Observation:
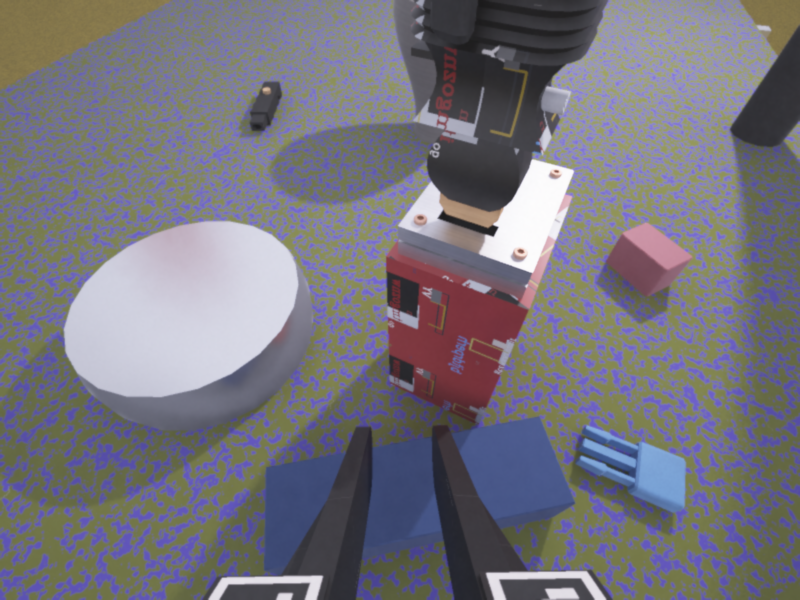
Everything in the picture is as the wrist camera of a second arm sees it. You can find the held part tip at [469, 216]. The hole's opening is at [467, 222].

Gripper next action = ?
It's lined up and straight, so push it straight in.

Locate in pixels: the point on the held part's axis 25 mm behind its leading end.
[481, 147]

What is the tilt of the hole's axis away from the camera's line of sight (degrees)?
49

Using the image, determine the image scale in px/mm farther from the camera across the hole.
2.0

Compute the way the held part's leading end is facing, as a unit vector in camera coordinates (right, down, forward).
[-0.01, 0.61, 0.79]

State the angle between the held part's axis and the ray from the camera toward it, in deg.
50

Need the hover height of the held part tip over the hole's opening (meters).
0.002

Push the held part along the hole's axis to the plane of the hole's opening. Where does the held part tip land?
[467, 222]

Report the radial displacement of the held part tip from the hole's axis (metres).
0.000
